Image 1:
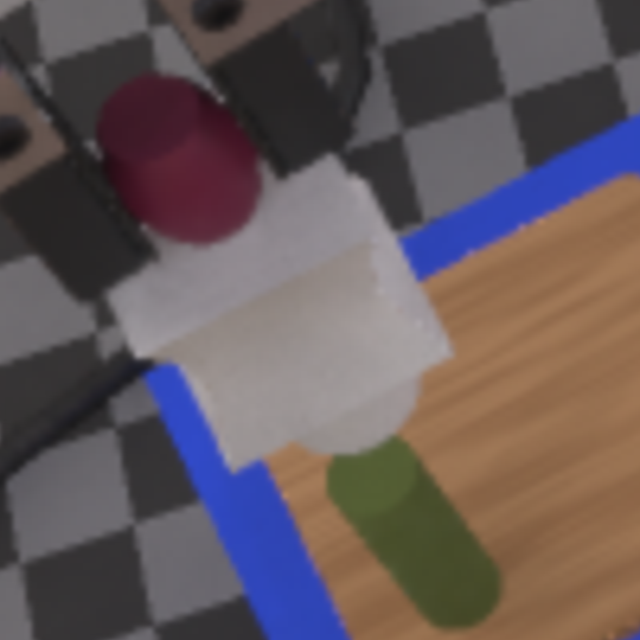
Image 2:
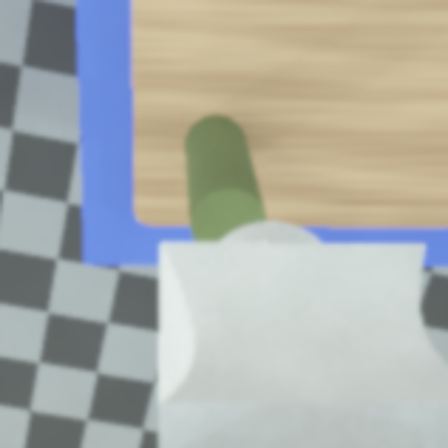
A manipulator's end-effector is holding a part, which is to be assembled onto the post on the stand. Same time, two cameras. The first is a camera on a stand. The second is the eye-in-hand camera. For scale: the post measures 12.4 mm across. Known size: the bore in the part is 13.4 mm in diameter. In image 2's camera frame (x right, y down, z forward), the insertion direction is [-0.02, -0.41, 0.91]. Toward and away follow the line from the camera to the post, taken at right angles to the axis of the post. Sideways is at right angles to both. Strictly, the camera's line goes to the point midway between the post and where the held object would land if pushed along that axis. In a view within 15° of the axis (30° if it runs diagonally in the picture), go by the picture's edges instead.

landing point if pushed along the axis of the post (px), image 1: (397, 457)
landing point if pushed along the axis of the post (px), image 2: (254, 223)
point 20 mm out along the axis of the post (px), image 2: (238, 284)
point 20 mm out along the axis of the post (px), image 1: (321, 407)

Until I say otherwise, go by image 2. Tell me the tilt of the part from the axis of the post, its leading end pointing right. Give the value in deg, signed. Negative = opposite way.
0
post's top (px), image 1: (371, 473)
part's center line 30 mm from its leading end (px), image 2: (297, 409)
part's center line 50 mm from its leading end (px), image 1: (209, 200)
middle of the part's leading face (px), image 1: (349, 391)
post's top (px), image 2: (228, 225)
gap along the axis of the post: 19.7 mm
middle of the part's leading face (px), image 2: (267, 281)

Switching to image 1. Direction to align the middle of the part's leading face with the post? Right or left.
left

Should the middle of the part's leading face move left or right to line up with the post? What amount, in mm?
left, 4.0 mm

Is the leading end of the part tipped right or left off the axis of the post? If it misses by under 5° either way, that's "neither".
neither
